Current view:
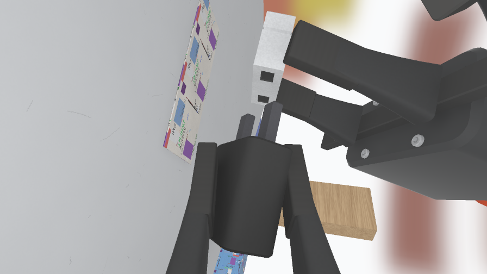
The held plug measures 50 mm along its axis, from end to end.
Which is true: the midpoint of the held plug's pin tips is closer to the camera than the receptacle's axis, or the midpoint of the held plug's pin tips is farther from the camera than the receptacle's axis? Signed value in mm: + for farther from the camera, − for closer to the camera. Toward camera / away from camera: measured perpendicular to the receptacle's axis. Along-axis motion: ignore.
-9.1
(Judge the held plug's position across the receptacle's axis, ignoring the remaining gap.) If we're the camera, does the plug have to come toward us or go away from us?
away from us
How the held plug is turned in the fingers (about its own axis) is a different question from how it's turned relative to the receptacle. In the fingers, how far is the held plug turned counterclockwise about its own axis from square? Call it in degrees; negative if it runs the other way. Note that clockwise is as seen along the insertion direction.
-22
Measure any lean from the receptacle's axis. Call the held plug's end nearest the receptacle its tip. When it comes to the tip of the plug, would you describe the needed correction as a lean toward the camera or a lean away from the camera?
Away
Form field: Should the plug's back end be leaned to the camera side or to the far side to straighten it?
The back end should be leaned 3° to the camera side.
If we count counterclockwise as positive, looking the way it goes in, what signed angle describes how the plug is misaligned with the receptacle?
-25°
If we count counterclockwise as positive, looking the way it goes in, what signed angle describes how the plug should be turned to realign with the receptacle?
25°
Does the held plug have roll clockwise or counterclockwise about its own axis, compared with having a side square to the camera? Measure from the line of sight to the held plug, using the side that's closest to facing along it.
Clockwise
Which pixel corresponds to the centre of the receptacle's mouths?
(265, 89)
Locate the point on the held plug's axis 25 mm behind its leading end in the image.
(245, 172)
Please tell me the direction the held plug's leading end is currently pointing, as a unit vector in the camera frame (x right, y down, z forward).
[0.23, -0.95, 0.21]
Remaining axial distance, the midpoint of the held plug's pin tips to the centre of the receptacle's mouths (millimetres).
13.9 mm
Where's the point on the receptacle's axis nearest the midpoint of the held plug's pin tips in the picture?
(258, 118)
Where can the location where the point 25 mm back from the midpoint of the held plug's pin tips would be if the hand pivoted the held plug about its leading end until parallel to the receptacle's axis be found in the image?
(245, 171)
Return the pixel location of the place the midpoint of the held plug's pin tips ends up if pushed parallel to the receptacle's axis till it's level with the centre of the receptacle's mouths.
(267, 79)
